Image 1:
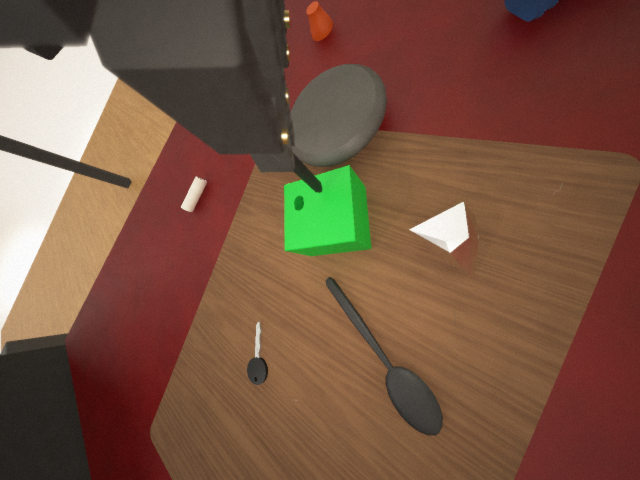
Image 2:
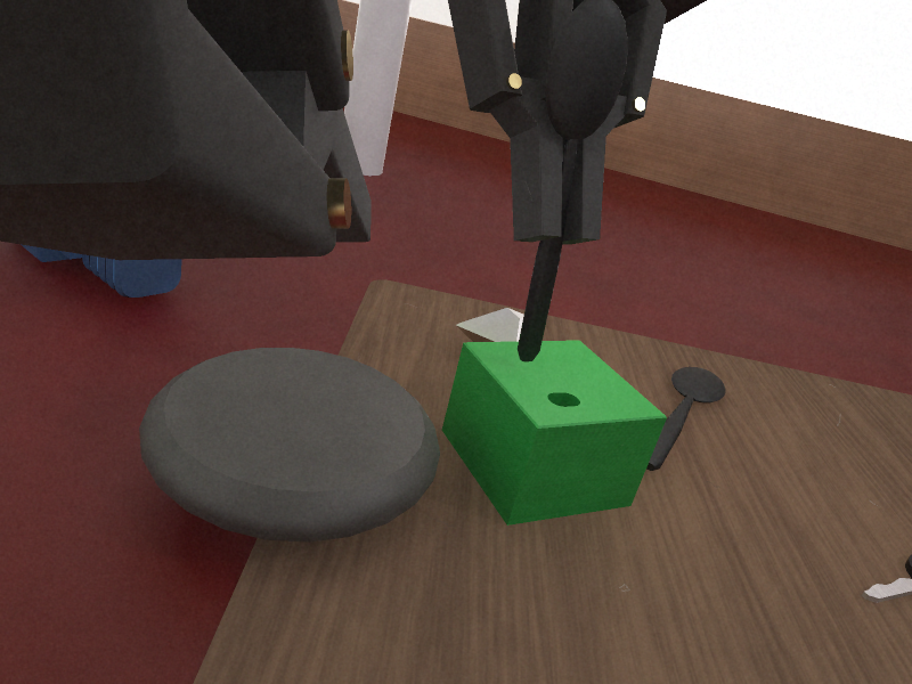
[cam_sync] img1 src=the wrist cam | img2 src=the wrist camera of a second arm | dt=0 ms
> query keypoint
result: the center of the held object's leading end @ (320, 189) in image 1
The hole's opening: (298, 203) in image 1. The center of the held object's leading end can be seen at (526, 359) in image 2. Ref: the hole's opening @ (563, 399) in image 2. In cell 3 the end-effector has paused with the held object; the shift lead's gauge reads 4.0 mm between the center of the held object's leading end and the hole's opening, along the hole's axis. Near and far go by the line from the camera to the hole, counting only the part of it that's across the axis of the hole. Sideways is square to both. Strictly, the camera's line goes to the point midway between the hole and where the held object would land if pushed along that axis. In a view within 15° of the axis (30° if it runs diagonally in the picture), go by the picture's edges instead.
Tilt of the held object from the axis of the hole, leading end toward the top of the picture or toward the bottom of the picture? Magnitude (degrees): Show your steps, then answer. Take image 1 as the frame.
Leading end at (320, 189)
30 mm back along its center line: (298, 167)
If it were straight, that would be at (297, 170)
The difference has a component of 3.5 px toward the top of the picture
At about 1.7 px/mm, that's 3.5 / 1.7 = 2.1 mm
Its rear end leans asin(2.1 / 30) = 4° that way, so its leading end points toward the bottom of the picture
Final answer: 4° down
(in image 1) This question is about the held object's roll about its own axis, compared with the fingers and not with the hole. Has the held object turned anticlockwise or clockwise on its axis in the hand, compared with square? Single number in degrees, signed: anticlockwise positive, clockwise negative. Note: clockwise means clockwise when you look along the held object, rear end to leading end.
0
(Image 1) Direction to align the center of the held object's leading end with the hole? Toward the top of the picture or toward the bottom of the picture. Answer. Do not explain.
down
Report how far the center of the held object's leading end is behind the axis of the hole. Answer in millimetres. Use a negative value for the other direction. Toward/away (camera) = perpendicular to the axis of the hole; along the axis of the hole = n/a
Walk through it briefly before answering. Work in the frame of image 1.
Image 1: leading end at (320, 189), hole at (298, 203)
Image 2: leading end at (526, 359), hole at (563, 399)
Let g be the gap along the axis, d the offset away from image 1's camera, and s the offset downward in image 1
s ≈ -17.1 mm
In image 1 it looks -8.6 mm out along the axis: 0.62 g + 0.78 d + 0.06 s = -8.6
In image 2 it looks 9.5 mm out along the axis: 0.89 g - 0.46 d = 9.5
Solving: g = 4.0 mm, d = -12.9 mm
Final answer: -12.9
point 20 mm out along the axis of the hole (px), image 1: (283, 194)
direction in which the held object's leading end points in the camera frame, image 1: [0.44, 0.24, 0.87]
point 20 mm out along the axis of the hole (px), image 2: (580, 349)
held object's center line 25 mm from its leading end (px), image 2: (539, 296)
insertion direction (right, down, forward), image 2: [-0.21, 0.88, 0.43]
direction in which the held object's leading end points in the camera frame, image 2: [-0.14, 0.89, 0.43]
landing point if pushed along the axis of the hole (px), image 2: (523, 369)
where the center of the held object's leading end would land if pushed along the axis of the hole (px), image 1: (322, 191)
